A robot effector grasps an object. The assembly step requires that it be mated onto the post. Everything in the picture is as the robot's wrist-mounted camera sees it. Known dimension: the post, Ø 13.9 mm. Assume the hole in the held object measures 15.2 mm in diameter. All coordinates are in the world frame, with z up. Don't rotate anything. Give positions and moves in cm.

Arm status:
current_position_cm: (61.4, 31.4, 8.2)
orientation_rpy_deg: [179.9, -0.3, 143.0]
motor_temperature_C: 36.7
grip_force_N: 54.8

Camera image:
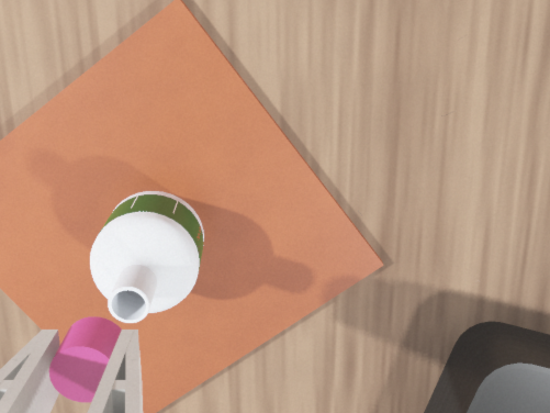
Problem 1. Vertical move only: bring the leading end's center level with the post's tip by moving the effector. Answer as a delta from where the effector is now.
(0.0, 0.0, -2.0)
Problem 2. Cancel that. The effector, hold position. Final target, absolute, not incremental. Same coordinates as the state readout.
(61.4, 31.4, 8.2)
